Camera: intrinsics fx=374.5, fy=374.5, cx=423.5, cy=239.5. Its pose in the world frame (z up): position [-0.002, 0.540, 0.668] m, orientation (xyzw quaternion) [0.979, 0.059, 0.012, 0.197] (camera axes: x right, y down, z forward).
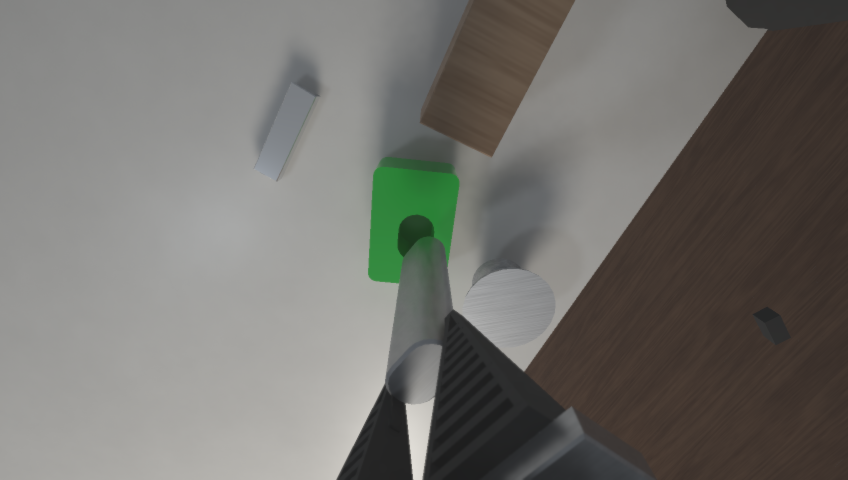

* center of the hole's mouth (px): (415, 238)
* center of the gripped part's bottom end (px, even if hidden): (423, 257)
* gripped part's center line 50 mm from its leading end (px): (423, 297)
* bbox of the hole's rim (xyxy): [397, 214, 434, 260]
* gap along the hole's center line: 28.3 mm
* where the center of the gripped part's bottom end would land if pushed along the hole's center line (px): (423, 239)
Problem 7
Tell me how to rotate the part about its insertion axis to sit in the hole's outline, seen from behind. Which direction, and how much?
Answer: Counterclockwise, 32 degrees
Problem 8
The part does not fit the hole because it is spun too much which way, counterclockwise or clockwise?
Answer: clockwise
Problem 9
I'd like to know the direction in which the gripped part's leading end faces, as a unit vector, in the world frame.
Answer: [0.01, -0.05, -1.00]
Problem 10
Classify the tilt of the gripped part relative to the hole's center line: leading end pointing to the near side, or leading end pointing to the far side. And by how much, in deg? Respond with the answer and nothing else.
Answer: far side, 3°
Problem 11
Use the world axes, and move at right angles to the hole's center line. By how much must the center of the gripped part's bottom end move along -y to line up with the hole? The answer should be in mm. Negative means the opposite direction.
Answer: -0.1
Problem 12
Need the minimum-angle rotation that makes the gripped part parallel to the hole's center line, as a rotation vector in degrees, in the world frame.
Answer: [3, 1, 0]
